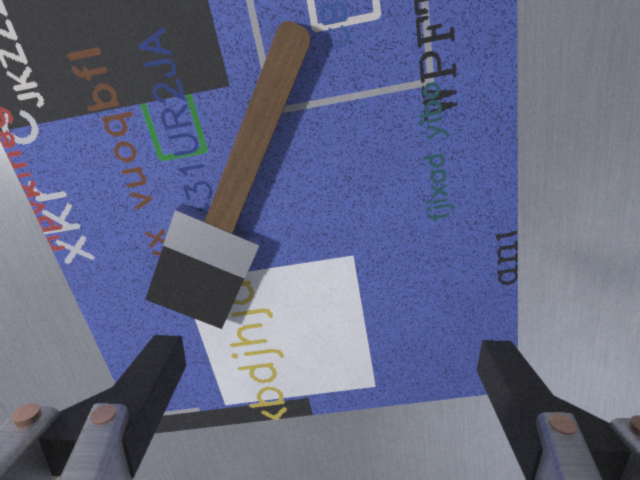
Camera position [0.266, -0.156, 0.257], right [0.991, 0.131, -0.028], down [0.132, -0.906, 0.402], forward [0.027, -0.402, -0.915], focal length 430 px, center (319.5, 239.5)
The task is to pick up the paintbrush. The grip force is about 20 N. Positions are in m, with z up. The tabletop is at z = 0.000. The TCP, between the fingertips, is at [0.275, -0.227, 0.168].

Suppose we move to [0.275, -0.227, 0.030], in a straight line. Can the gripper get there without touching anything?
Yes.
